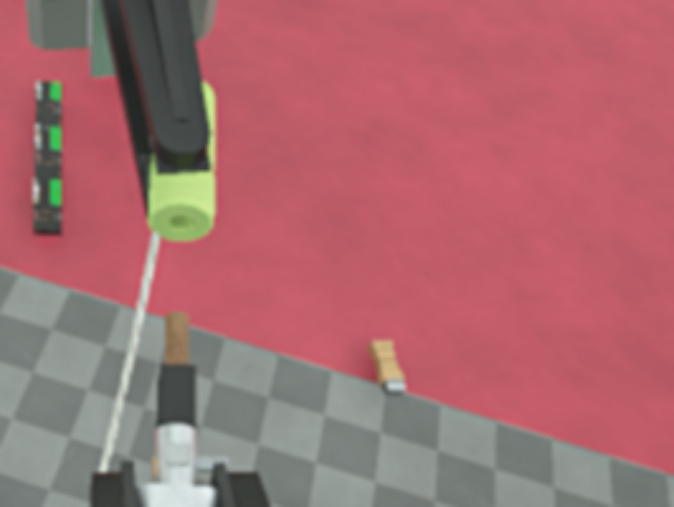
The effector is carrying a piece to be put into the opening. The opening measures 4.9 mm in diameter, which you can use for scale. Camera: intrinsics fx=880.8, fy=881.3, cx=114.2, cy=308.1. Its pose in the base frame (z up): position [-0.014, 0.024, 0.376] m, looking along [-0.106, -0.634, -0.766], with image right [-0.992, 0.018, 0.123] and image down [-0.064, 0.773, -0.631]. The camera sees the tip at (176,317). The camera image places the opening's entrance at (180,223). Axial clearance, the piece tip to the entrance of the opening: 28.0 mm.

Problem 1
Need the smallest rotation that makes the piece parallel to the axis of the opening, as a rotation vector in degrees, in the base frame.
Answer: [2, 0, -1]
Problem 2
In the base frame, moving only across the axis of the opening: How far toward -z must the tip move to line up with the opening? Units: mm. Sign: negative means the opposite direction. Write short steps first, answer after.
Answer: Move to the right ≈ 0.3 mm, along [-0.98, 0.08, 0.16]
Move further from the camera ≈ 9.9 mm, along [-0.17, -0.13, -0.98]
z: 0.3 × 0.16 + 9.9 × -0.98 = -9.7 mm
=> 9.7
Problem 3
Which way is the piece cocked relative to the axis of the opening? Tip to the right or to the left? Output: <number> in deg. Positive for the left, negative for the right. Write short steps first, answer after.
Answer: Tip at (176,317)
30 mm back along its center line: (175,482)
If it were straight, that would be at (172,479)
The difference has a component of 3.1 px to the right
At about 6.32 px/mm, that's 3.1 / 6.32 = 0.5 mm
Its rear end leans asin(0.5 / 30) = 1° that way, so its tip points to the left
=> 1
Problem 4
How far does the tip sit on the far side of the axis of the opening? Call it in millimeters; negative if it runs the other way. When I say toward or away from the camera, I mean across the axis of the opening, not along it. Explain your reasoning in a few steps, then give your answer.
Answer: Tip at (176,317), opening at (180,223)
Gap along the axis ≈ 28.0 mm
Pushed straight in, it lands at (180,192)
Its miss has a component of 31.2 px nearer to the camera
Scale that way ≈ 3.15 px/mm
Offset = 31.2 / 3.15 = 9.9 mm
=> -9.9
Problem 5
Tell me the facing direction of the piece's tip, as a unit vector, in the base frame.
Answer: [-0.04, -0.98, 0.18]
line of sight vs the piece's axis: 61 degrees
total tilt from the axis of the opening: 2 degrees
